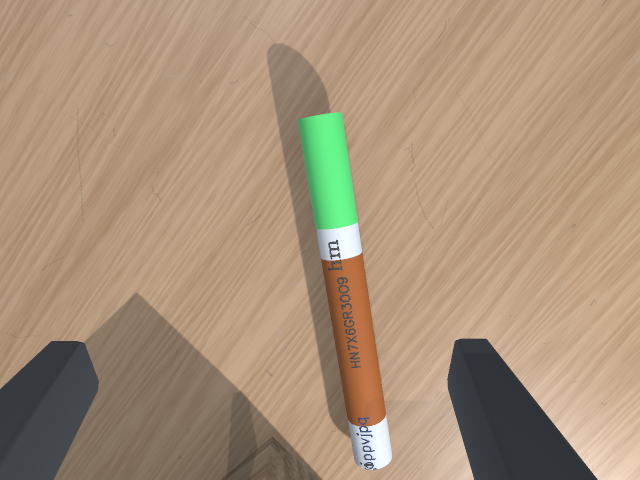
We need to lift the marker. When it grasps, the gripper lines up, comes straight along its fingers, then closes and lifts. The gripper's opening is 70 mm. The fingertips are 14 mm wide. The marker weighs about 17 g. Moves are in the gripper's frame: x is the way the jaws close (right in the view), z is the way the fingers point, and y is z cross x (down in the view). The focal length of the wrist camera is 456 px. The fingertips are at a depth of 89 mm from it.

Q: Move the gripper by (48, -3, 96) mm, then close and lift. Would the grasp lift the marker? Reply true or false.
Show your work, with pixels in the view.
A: Open fingertips: (329, 163) and (518, 162)
Their height above the table: 6 mm
Way in: a finger hits the marker at (328, 191).
Answer: false

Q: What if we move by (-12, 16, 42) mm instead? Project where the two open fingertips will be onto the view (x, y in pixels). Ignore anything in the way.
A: (128, 292) and (367, 291)

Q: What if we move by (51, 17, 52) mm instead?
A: (340, 277) and (566, 276)
